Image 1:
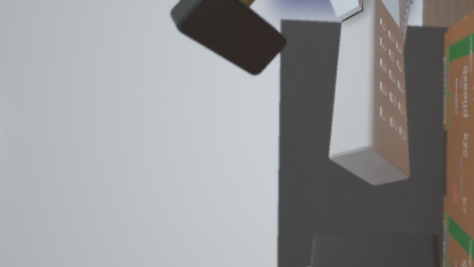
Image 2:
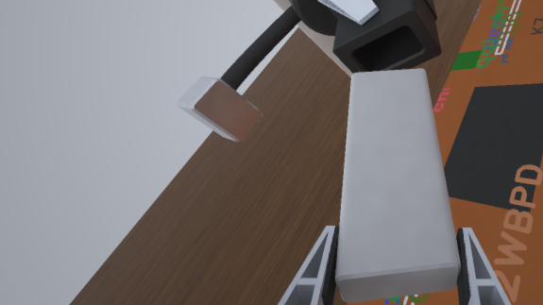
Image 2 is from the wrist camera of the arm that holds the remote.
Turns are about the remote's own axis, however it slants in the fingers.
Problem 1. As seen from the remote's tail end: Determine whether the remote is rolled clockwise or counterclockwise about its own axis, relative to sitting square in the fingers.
Counterclockwise
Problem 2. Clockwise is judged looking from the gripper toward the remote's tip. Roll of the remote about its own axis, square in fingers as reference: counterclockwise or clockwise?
Counterclockwise
